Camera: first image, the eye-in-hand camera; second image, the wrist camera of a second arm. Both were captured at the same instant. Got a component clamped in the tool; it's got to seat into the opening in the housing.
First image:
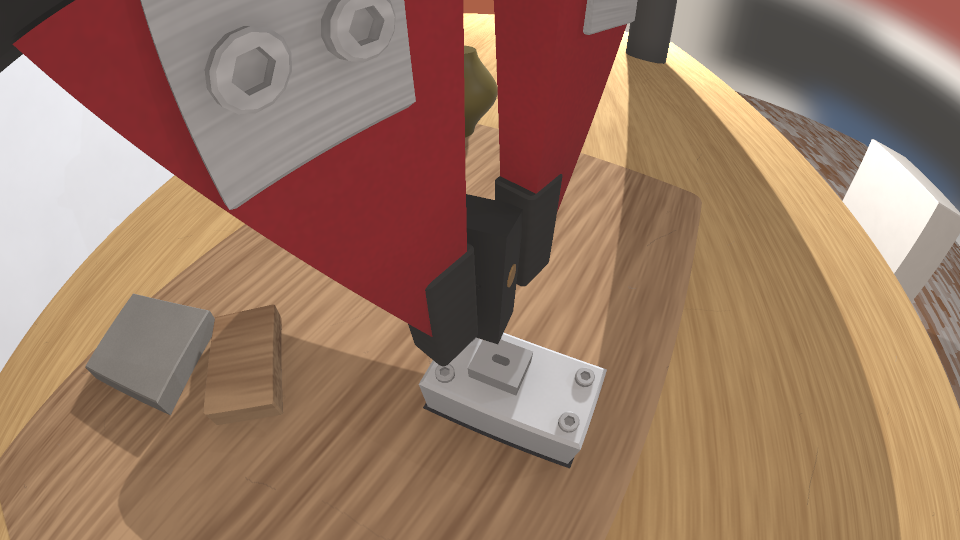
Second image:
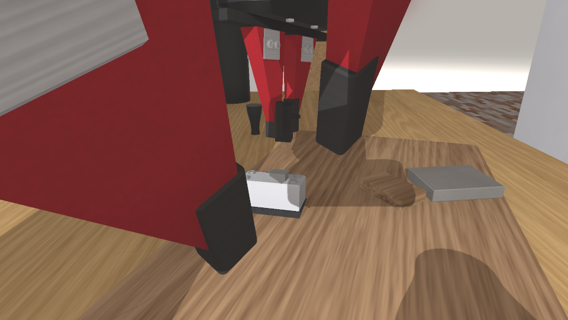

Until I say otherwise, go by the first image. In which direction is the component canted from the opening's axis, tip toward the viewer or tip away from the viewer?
toward
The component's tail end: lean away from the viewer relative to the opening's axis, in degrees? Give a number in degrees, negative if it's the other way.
8
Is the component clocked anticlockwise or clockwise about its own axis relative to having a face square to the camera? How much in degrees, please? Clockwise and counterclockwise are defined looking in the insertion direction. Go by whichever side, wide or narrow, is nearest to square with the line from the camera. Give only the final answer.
clockwise, 20 degrees
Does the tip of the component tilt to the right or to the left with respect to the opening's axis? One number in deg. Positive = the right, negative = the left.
-2
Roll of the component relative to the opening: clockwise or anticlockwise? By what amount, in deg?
anticlockwise, 3 degrees
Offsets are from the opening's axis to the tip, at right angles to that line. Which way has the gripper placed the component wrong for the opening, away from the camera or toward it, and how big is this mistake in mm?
Toward the camera, 2.9 mm.
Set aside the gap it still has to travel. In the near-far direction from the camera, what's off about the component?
It's too near the camera.
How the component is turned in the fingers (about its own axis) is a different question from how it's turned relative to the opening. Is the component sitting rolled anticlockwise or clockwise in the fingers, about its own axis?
anticlockwise
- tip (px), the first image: [480, 335]
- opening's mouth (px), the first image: [500, 359]
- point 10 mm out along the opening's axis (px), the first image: [501, 341]
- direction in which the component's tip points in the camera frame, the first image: [-0.02, 0.75, 0.67]
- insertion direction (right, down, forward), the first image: [0.02, 0.64, 0.76]
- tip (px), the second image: [284, 146]
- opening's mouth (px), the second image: [277, 171]
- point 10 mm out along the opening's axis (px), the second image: [277, 158]
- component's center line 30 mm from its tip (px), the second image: [284, 105]
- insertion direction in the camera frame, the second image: [-0.01, 0.97, 0.26]
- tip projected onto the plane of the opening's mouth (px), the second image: [283, 170]
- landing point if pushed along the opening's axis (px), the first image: [481, 369]
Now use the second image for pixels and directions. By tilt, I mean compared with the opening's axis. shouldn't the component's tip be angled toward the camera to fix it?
yes
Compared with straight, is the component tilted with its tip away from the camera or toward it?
It's tilted with its tip away from the camera.
